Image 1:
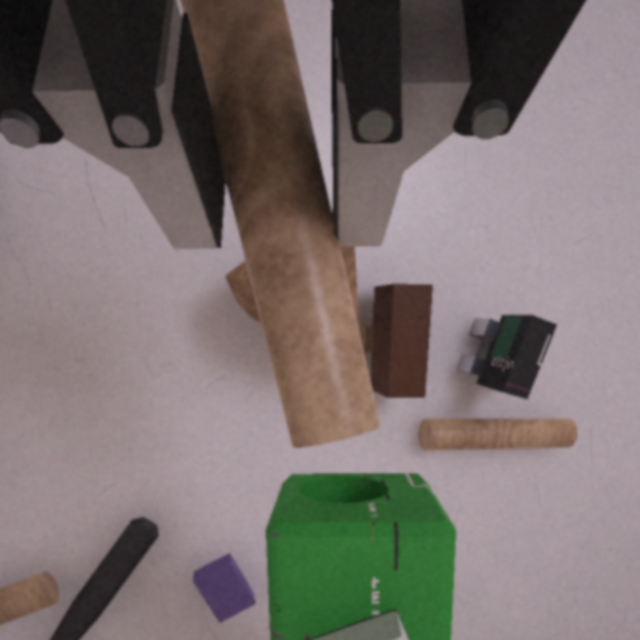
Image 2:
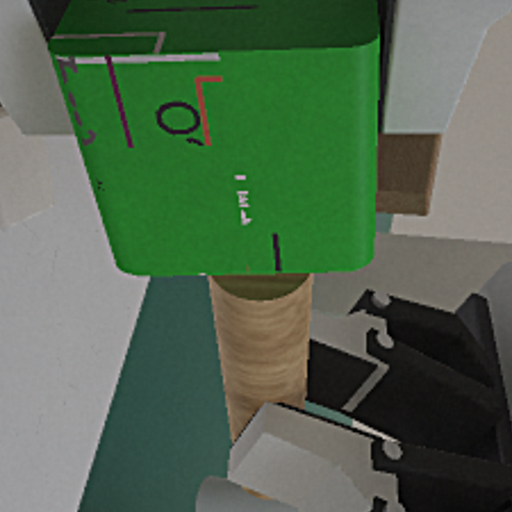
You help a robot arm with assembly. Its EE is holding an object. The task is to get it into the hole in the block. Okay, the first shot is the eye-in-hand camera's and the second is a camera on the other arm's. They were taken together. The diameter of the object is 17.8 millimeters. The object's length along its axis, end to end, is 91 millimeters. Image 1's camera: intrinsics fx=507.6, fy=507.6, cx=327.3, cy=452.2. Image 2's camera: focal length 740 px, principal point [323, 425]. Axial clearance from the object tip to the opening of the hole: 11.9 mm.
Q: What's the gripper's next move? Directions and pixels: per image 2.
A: Tilt the object's back end 2.8° right and 13.5° towards the camera, pivoting on its leading end. Shift the object 3.6 mm left and 1.0 mm towards the camera. Then push it straight in.
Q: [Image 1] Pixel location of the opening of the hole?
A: [344, 488]
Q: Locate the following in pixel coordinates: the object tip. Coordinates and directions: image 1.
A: [336, 436]
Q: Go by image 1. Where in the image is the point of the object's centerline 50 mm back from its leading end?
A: [273, 172]
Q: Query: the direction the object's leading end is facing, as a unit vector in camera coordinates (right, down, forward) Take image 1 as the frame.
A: [0.23, 0.96, 0.13]
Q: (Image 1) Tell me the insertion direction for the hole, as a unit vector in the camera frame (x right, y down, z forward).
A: [0.01, 0.97, 0.23]
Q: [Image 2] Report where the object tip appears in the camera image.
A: [260, 256]
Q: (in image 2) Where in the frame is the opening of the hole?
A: [229, 200]
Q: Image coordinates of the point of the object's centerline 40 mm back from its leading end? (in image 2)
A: [265, 377]
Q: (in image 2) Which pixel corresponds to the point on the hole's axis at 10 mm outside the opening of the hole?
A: [237, 254]
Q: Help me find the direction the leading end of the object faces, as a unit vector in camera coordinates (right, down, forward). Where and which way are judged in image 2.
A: [0.05, -0.44, -0.90]
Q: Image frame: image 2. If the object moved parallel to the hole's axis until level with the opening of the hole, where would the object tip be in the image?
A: [252, 194]
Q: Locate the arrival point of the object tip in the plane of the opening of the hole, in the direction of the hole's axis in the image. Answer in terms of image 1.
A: [336, 493]
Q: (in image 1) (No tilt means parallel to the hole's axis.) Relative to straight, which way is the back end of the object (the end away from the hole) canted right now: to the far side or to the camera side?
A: Far side
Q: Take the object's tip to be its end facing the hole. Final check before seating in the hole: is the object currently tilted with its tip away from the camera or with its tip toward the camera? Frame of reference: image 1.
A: It is tilted with its tip 4.9° toward the camera.
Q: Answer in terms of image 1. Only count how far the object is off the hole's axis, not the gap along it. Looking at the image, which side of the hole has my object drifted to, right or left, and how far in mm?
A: Left, 1.5 mm
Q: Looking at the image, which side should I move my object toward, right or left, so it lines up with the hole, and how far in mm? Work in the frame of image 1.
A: Right, 1.5 mm
